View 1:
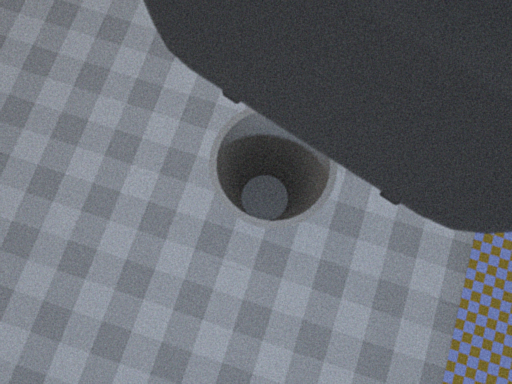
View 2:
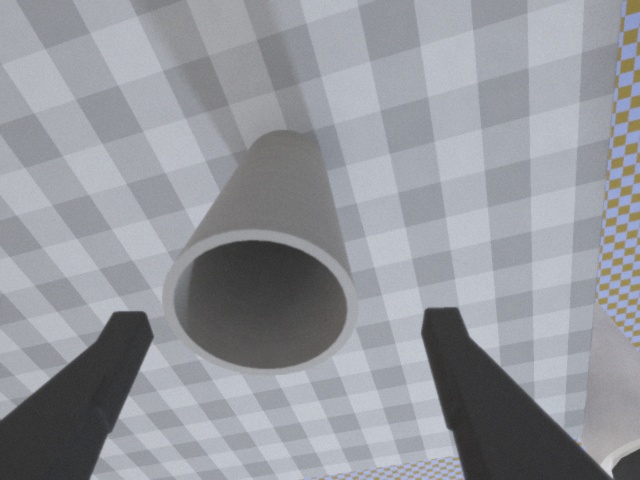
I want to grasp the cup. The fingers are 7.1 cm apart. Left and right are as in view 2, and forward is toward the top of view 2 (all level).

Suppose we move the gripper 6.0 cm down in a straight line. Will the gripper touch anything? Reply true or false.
true
